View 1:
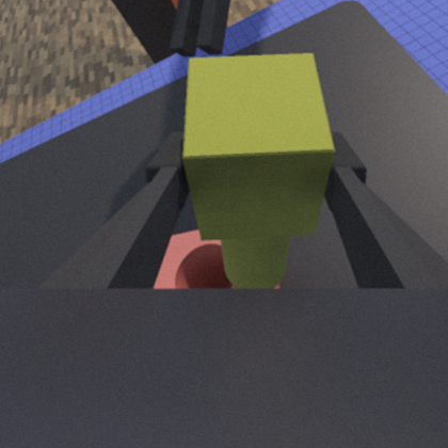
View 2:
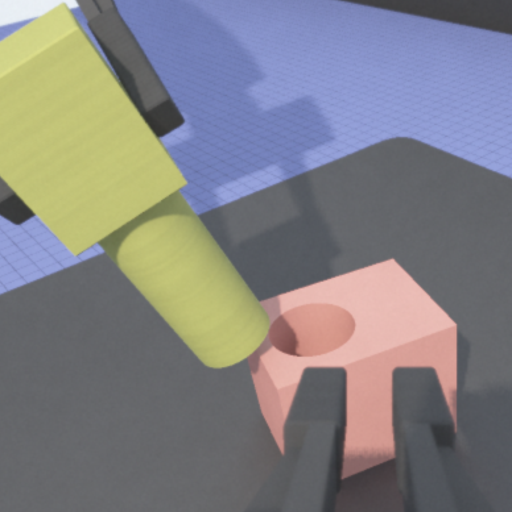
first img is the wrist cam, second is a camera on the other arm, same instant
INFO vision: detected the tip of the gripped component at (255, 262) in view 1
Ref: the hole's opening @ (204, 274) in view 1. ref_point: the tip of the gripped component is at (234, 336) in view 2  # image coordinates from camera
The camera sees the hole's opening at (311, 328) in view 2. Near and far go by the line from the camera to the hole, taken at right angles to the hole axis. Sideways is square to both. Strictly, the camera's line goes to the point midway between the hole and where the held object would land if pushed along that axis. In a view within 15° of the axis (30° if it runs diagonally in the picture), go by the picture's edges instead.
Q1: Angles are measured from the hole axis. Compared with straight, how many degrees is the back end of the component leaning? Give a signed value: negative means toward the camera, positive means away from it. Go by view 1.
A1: -13°

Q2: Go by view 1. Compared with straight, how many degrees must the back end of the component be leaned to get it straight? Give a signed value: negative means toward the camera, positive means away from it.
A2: +13°

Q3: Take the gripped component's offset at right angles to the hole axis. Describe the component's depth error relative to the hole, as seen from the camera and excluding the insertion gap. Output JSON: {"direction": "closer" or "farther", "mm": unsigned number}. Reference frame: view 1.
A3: {"direction": "closer", "mm": 20}

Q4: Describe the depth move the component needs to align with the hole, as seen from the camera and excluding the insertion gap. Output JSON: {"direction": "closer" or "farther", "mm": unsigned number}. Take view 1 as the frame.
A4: {"direction": "farther", "mm": 20}

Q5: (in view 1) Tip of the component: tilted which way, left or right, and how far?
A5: 13° to the left

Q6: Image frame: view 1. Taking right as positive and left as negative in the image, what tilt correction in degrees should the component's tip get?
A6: 13°
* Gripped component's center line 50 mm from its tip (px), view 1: (255, 208)
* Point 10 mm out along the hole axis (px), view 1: (196, 267)
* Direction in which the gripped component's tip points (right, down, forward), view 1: [0.00, 0.63, 0.78]
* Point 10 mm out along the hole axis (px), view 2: (308, 306)
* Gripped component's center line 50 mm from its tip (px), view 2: (149, 229)
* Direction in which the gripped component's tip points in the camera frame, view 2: [0.38, 0.61, 0.69]
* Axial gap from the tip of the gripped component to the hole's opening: 7 mm
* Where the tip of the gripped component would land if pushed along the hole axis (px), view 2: (237, 350)
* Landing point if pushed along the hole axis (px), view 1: (259, 267)

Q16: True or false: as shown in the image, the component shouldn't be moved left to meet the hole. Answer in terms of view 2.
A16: True

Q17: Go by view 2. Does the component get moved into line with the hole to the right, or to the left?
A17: right
